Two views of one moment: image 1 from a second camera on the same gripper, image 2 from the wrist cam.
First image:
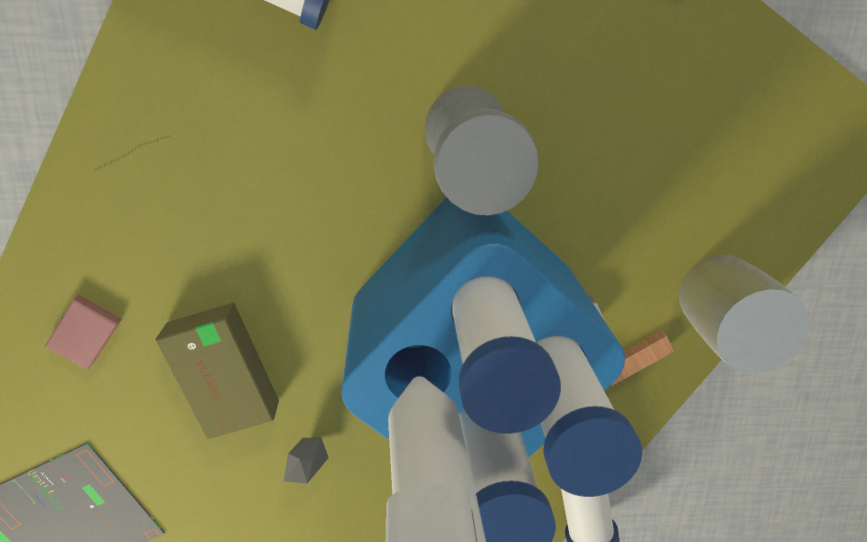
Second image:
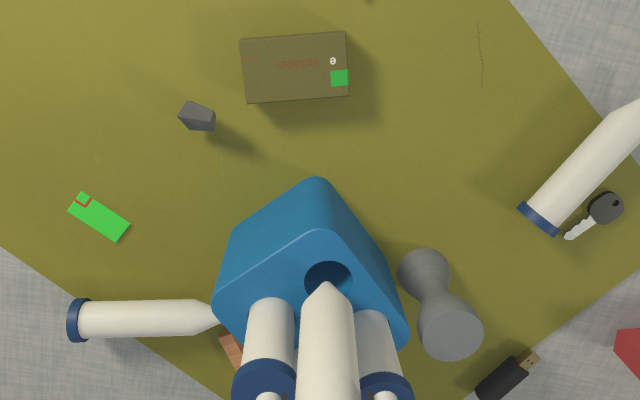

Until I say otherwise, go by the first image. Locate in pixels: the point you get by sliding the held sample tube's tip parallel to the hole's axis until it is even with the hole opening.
(418,377)
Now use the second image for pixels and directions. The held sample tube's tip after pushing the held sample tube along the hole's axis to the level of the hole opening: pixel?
(326,282)
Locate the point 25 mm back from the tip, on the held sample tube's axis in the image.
(327,322)
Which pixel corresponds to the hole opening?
(328,282)
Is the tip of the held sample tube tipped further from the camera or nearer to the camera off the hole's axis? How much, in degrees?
Nearer, 1.2 degrees
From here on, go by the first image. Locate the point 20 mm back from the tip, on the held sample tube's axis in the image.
(424,422)
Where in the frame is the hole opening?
(418,374)
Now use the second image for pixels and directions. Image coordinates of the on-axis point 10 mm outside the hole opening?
(329,294)
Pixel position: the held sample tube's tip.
(326,286)
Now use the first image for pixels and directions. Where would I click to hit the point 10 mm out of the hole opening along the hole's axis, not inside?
(419,391)
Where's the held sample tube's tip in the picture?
(419,383)
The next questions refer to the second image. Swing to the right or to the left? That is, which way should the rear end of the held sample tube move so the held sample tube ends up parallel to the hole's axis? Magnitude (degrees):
Right, 2.8 degrees
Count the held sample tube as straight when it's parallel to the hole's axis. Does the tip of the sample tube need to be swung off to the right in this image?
No.
